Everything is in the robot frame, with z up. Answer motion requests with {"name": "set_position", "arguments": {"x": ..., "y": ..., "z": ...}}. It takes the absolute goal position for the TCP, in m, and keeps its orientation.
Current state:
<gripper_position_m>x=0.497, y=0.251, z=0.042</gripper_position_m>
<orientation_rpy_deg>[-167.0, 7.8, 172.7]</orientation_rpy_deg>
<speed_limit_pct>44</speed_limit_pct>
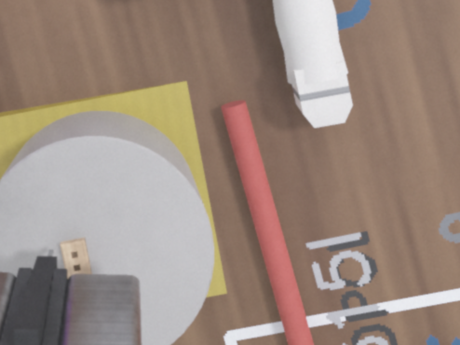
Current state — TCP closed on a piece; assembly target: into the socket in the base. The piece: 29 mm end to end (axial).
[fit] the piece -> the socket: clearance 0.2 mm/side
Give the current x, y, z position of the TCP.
x=0.497, y=0.251, z=0.042
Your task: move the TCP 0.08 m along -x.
{"name": "set_position", "arguments": {"x": 0.417, "y": 0.251, "z": 0.042}}
